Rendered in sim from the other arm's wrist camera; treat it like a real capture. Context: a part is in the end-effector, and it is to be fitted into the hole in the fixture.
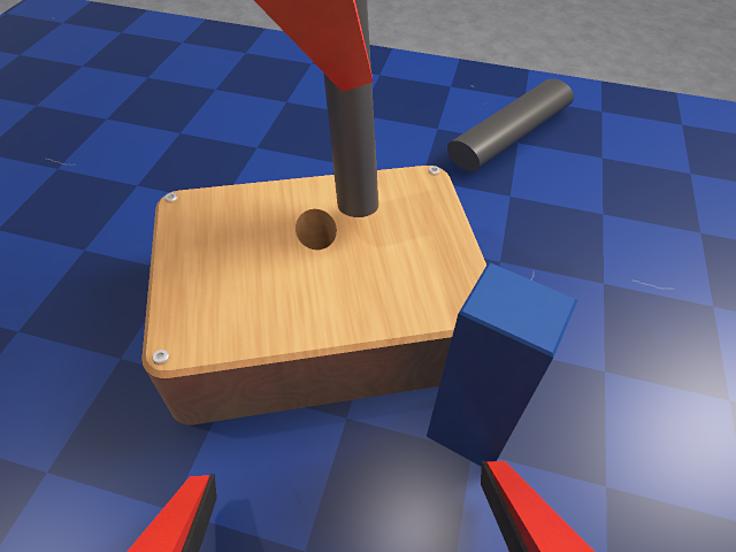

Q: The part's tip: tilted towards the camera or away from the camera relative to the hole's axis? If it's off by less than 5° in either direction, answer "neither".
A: Towards
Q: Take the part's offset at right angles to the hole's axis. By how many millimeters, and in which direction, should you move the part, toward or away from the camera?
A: 1.8 mm toward the camera
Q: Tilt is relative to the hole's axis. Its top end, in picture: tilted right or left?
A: left
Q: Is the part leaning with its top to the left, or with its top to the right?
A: Top to the left
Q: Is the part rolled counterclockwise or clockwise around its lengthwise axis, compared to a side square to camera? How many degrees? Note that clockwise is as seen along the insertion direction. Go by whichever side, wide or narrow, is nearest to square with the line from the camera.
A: 7.1° counterclockwise
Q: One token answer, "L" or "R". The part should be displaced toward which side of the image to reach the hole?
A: L
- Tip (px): (357, 203)
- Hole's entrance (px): (316, 228)
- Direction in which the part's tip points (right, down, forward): [0.06, 0.82, 0.56]
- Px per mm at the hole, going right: 3.1
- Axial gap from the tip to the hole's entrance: 8.8 mm
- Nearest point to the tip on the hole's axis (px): (314, 208)
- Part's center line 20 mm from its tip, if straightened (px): (358, 152)
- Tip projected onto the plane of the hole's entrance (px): (357, 223)
